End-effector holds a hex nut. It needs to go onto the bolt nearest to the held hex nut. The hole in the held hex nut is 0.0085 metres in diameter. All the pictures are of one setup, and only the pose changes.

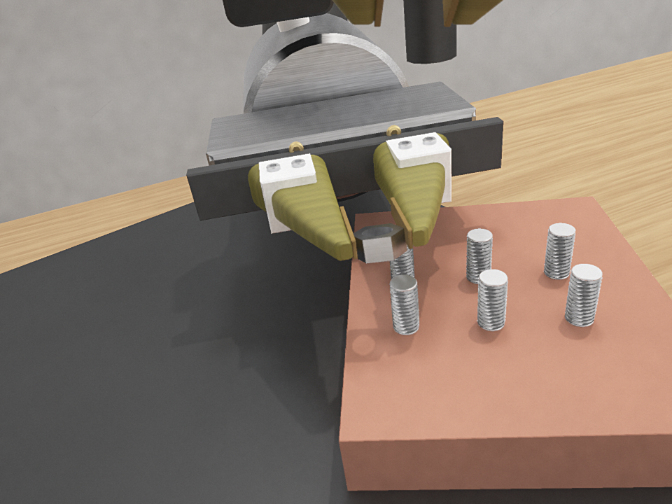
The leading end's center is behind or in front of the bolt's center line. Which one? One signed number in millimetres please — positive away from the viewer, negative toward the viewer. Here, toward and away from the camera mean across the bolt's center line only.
+1.0
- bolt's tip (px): [403, 282]
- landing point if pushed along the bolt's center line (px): [383, 281]
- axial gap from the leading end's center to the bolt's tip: 9.1 mm

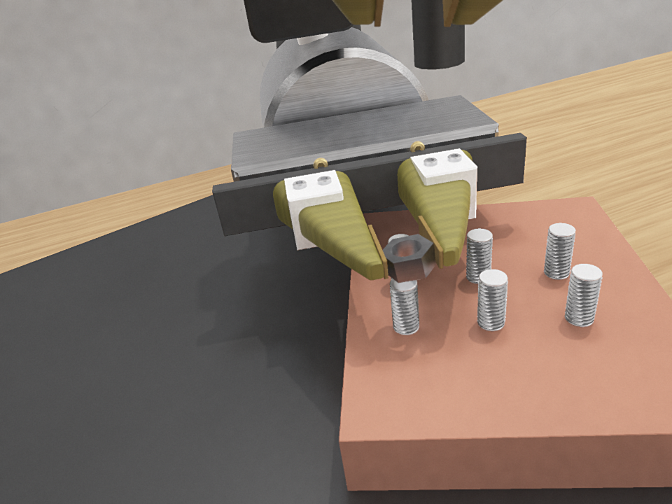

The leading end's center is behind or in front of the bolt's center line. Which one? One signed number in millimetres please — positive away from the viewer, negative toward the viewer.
+0.5
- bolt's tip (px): [403, 282]
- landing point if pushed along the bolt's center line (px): [411, 280]
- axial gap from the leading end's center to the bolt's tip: 4.1 mm

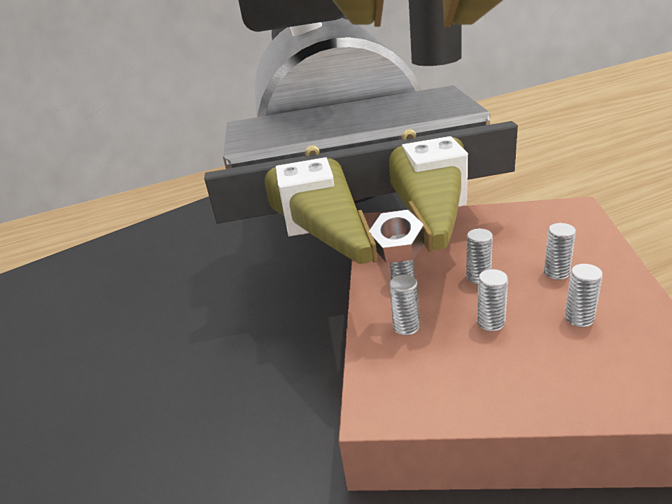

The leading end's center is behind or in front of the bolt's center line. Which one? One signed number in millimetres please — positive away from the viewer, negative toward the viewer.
+4.4
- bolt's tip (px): [403, 282]
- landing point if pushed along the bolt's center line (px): [400, 273]
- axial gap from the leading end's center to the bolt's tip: 9.7 mm

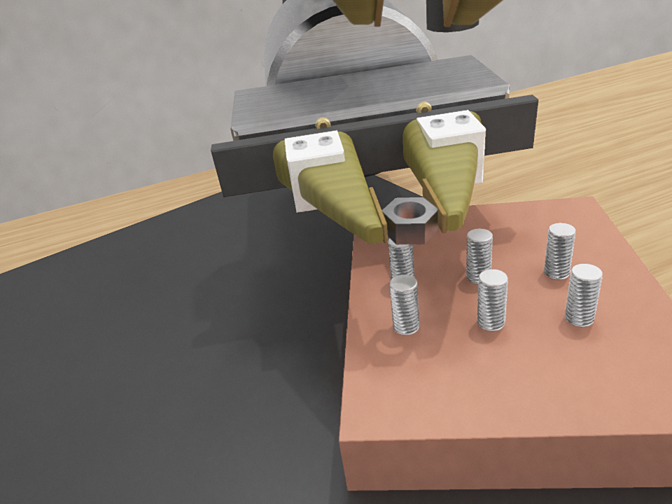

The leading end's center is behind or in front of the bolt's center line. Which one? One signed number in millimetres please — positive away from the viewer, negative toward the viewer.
+2.4
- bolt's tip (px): [403, 282]
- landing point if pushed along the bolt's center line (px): [412, 276]
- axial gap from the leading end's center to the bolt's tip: 15.0 mm

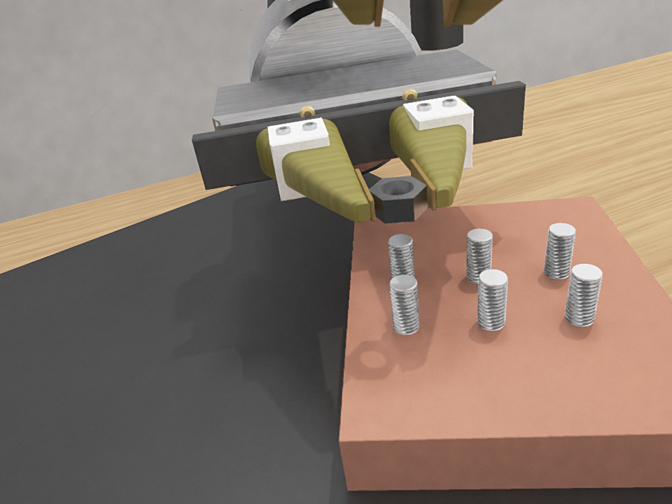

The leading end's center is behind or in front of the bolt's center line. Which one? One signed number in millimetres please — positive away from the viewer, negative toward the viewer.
0.0
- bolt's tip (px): [403, 282]
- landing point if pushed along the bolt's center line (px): [403, 282]
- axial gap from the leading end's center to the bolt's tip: 22.7 mm

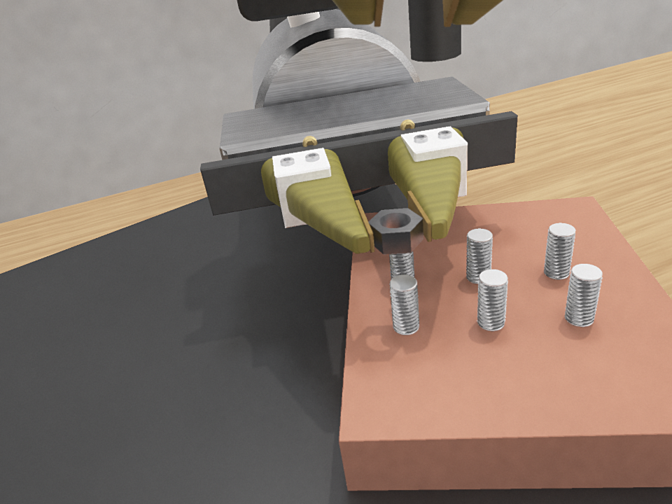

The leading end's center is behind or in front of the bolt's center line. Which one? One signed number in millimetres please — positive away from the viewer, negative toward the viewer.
+3.1
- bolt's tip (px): [403, 282]
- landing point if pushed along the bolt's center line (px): [398, 276]
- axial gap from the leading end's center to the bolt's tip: 11.6 mm

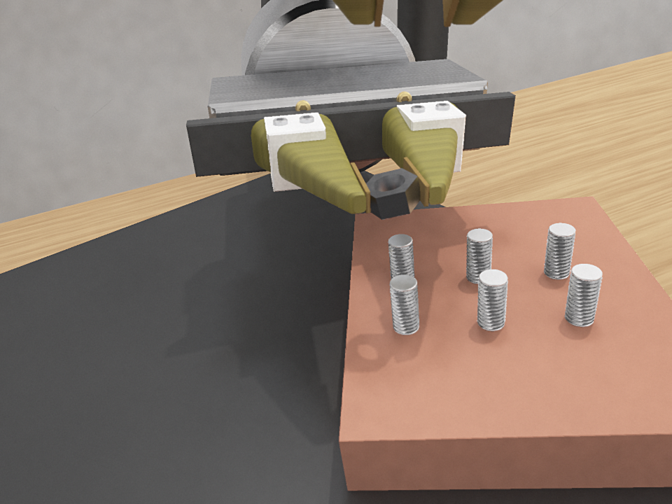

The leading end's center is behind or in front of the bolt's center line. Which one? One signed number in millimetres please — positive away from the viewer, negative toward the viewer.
+3.1
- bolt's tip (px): [403, 282]
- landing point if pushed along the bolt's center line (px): [399, 275]
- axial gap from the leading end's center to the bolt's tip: 23.1 mm

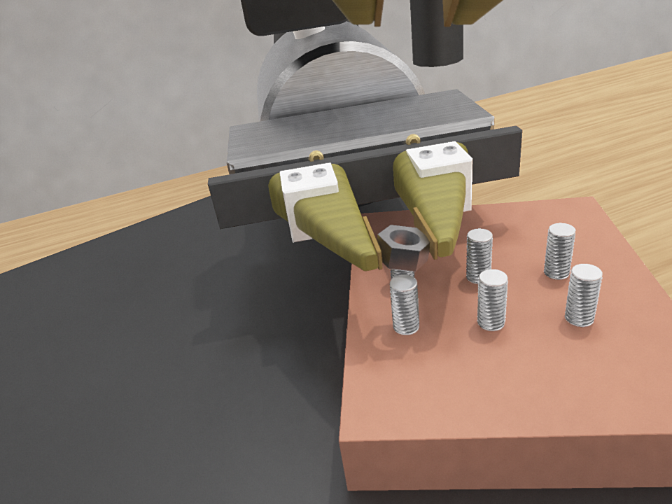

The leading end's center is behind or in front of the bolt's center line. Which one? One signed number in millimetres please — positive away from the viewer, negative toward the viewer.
+1.8
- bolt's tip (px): [403, 282]
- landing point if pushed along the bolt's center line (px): [402, 278]
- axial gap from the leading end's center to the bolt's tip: 6.8 mm
